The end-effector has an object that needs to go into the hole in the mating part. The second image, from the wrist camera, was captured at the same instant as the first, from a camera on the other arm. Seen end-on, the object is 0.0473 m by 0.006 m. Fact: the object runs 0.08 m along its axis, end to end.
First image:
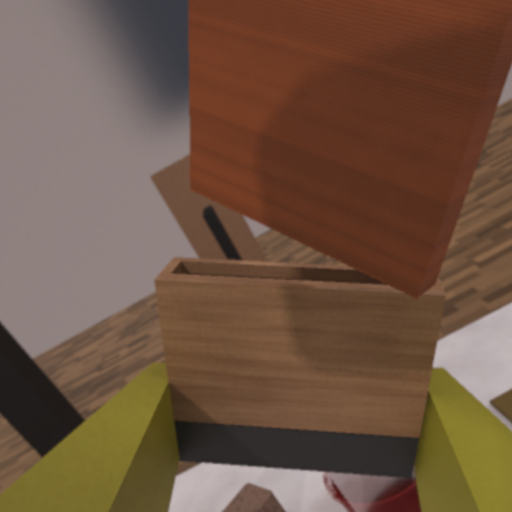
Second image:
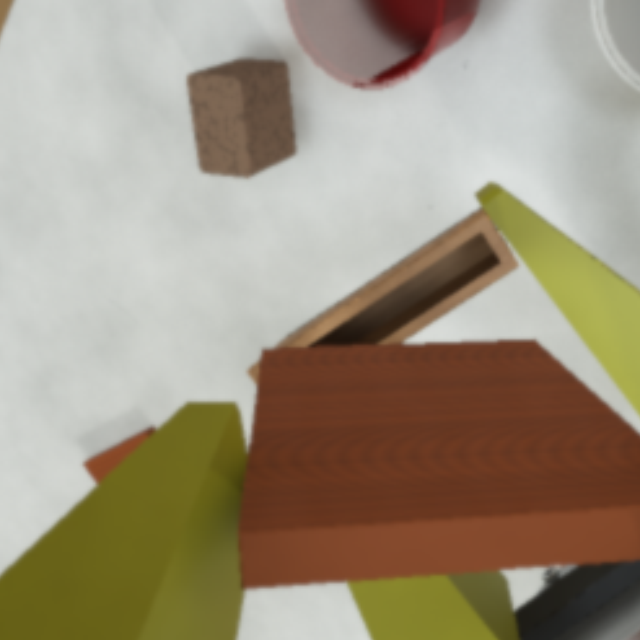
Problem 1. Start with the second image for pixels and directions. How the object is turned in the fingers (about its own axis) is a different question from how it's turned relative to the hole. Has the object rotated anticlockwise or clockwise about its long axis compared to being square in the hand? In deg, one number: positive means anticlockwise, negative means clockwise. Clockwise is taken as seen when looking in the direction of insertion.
0

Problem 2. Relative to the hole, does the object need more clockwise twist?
No.

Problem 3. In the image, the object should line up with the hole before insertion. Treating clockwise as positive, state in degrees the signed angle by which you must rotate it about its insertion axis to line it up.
-33°

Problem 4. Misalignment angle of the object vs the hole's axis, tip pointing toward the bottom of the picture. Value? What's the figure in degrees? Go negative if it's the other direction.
-3

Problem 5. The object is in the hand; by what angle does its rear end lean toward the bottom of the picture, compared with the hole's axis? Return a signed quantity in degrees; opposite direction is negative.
3

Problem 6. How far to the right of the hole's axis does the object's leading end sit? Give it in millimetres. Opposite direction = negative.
4.3

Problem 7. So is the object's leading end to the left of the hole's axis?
no

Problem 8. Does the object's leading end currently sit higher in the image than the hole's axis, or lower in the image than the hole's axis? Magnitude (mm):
5.7 mm lower

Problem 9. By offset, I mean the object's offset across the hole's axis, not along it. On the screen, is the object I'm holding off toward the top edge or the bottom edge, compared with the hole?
bottom

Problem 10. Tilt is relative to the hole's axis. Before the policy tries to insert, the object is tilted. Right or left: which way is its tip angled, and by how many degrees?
Left, 10 degrees

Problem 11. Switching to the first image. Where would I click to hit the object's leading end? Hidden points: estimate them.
(301, 233)

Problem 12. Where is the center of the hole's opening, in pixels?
(300, 273)

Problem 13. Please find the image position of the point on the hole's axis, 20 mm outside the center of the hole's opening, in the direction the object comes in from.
(303, 162)

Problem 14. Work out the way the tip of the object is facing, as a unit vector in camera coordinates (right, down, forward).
[-0.13, 0.77, 0.63]

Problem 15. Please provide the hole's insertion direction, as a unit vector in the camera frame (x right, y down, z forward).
[-0.02, 0.86, 0.51]

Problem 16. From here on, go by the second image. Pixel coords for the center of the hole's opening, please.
(381, 319)

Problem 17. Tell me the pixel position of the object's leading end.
(401, 360)

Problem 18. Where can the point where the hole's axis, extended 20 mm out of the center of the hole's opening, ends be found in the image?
(370, 336)

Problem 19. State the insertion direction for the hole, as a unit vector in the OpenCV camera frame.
[0.00, -0.21, 0.98]

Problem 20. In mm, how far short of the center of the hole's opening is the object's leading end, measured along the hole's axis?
10.0 mm

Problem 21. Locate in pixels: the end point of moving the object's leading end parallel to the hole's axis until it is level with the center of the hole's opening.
(405, 350)

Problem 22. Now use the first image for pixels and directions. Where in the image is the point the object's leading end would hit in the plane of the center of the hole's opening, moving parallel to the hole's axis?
(299, 288)

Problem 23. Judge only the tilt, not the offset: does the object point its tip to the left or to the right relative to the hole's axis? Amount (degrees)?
6 deg left

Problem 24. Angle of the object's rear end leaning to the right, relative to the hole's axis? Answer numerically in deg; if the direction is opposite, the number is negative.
6
